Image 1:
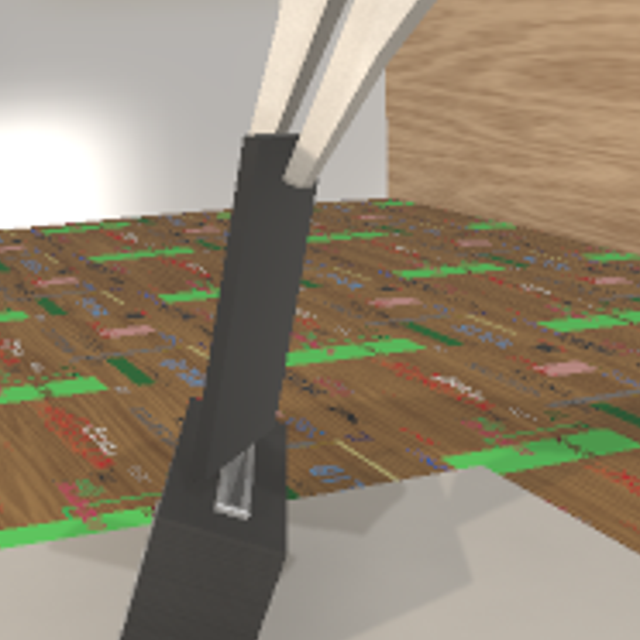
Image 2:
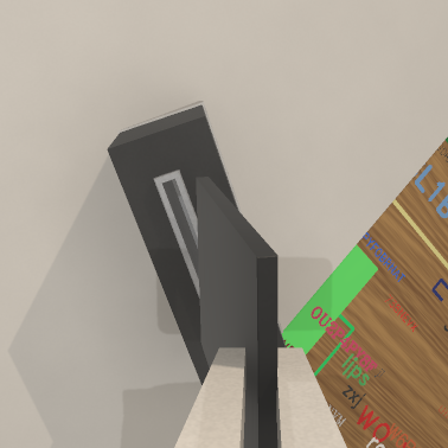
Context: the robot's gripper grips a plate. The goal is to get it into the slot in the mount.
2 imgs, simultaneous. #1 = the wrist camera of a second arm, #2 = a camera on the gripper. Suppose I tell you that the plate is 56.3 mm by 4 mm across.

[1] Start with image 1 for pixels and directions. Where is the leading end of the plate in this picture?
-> (235, 451)
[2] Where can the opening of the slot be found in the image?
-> (238, 466)
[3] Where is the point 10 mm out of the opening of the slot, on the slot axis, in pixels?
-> (248, 433)
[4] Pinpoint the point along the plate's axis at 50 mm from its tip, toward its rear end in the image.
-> (265, 272)
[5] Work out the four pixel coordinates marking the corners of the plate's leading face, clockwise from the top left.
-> (189, 479), (261, 424), (274, 428), (203, 483)
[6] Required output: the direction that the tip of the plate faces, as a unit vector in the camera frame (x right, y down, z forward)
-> [-0.13, 0.94, 0.33]
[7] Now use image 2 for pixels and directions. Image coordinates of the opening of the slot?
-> (198, 260)
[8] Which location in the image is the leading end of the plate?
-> (204, 262)
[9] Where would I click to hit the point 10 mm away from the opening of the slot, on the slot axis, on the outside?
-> (199, 270)
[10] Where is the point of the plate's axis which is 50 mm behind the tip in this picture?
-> (233, 322)
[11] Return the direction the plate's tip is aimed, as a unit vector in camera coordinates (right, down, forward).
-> [-0.23, -0.22, 0.95]
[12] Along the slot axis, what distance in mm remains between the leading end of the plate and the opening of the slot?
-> 3.8 mm
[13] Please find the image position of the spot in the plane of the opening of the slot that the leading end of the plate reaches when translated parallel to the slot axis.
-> (204, 258)
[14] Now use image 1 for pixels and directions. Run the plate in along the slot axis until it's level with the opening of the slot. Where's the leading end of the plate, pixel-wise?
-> (231, 464)
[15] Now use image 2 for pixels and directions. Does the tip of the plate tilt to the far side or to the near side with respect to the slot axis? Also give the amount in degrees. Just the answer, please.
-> Far side, 2 degrees
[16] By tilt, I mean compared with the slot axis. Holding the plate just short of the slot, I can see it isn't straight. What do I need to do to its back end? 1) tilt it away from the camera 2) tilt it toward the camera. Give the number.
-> 1
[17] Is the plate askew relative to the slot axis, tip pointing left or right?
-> Left
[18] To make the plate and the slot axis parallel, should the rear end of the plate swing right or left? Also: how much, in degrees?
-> Left, 7 degrees
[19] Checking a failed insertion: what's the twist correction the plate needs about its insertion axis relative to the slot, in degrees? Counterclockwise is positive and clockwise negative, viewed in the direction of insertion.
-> 18°
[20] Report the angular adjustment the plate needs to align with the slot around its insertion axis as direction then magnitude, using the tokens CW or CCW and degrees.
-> CCW 18
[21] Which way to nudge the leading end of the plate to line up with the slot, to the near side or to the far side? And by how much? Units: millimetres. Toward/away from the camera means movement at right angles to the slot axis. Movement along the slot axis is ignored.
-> Far side, 0.5 mm
